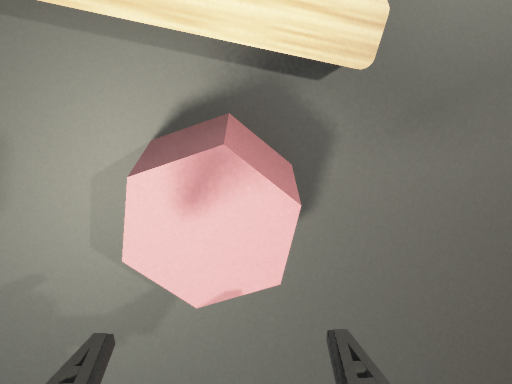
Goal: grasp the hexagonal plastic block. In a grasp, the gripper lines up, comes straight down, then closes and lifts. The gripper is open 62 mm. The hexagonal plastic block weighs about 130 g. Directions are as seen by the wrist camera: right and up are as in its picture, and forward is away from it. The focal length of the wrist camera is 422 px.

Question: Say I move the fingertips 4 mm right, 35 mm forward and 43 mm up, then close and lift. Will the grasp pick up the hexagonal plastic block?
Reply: No

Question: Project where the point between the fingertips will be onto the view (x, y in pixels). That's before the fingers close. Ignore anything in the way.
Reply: [240, 190]

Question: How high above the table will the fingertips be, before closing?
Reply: 38 mm
